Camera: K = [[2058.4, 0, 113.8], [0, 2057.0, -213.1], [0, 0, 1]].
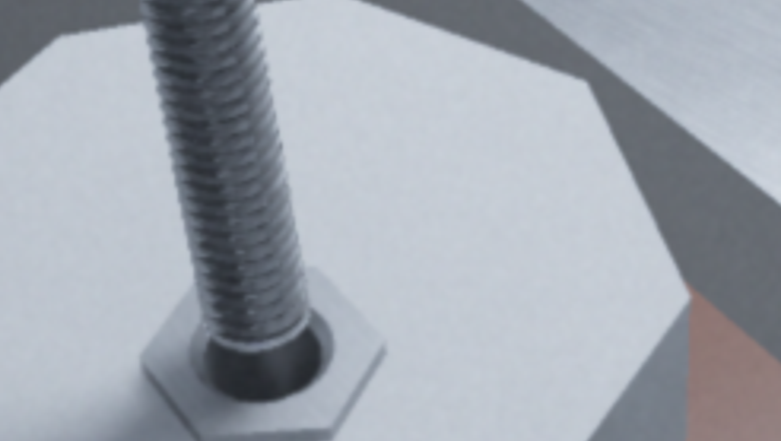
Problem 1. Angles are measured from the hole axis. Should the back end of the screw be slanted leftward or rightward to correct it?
It should be slanted rightward.

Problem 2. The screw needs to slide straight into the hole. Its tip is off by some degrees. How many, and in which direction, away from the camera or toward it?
8 degrees, toward the camera.
